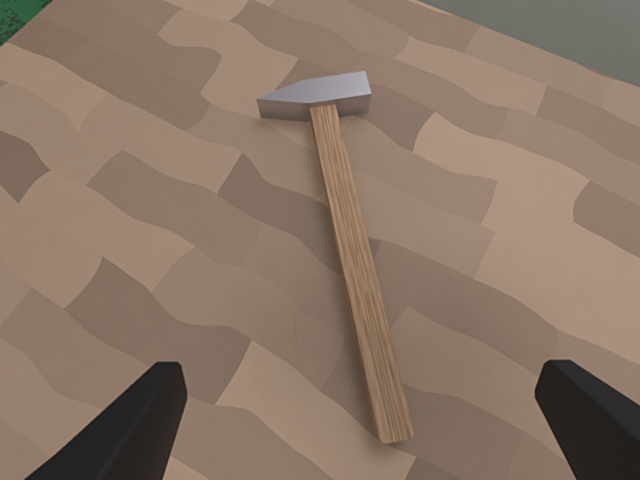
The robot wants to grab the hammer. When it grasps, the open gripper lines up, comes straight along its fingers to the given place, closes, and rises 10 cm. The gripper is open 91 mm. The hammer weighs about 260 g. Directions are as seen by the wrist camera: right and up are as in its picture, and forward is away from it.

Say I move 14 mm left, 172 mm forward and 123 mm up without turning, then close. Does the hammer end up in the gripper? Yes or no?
Yes

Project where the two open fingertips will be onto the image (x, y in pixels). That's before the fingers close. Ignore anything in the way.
(253, 122) and (376, 121)
